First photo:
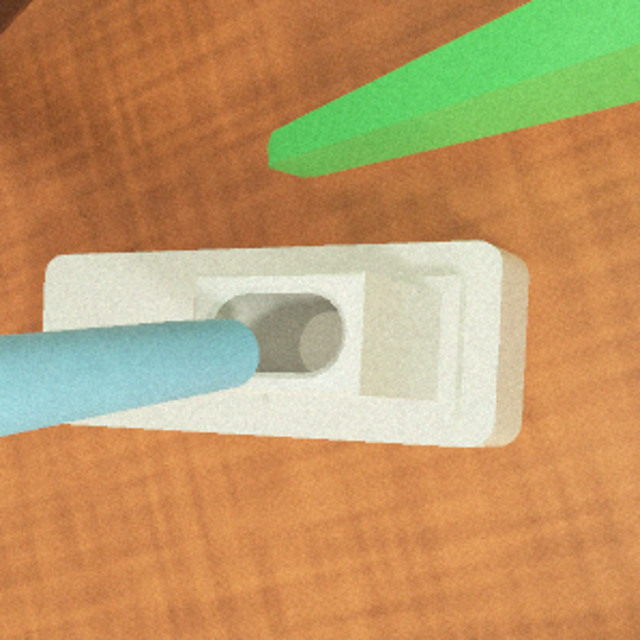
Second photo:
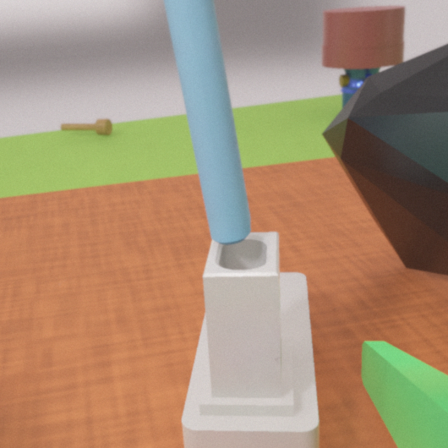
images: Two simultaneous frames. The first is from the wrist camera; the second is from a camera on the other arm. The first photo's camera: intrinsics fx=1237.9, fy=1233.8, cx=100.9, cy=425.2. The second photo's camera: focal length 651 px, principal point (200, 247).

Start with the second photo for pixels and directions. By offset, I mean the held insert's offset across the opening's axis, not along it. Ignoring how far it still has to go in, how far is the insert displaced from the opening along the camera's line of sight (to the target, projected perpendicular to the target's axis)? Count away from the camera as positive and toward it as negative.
+7.6 mm

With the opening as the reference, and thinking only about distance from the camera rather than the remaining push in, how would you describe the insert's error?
Further from the camera than the target

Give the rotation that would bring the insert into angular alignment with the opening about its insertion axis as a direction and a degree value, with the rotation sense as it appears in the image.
clockwise 2.8 deg

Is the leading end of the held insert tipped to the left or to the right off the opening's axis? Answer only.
right

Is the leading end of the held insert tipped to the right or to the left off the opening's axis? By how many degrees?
right, 6.7°

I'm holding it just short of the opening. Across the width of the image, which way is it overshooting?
To the left.

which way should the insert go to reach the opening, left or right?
right

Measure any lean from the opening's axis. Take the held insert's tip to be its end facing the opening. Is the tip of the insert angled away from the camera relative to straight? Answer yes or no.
yes

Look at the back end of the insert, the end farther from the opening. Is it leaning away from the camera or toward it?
Toward it
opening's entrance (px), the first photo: (272, 332)
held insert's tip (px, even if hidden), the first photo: (201, 354)
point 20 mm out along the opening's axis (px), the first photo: (171, 316)
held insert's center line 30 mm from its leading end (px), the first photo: (44, 376)
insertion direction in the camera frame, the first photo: [0.55, 0.01, 0.84]
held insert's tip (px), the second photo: (232, 230)
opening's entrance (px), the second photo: (243, 251)
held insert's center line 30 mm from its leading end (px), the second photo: (201, 65)
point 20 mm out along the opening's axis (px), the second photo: (237, 136)
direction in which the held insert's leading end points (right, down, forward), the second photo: [0.19, 0.89, 0.42]
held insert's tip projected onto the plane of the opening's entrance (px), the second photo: (232, 235)
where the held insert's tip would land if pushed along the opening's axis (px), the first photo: (205, 354)

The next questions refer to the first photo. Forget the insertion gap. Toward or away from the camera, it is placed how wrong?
Too far away from the camera

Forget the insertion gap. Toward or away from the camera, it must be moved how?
Toward the camera
